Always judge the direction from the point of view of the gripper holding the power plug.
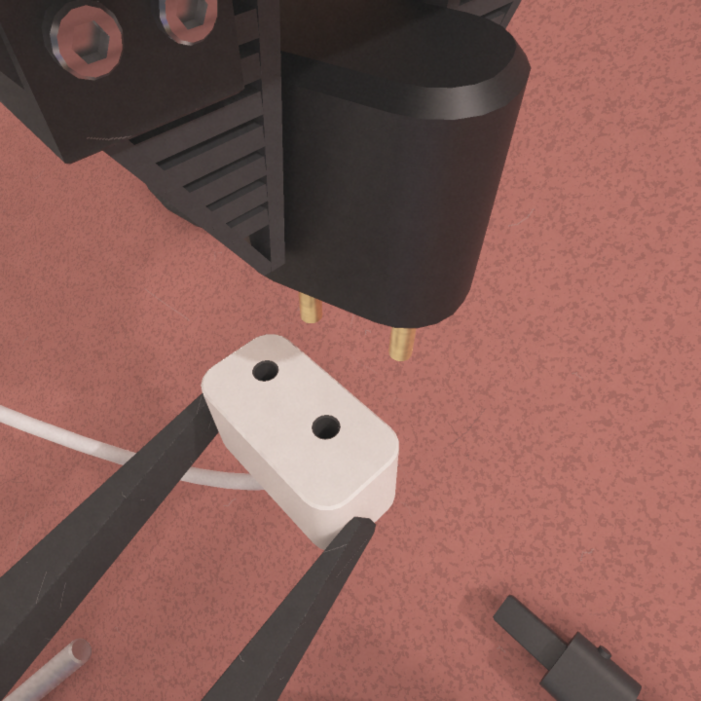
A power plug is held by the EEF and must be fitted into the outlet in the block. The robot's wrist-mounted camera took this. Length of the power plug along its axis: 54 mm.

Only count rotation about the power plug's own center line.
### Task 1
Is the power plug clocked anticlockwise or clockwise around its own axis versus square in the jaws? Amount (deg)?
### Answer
19° anticlockwise
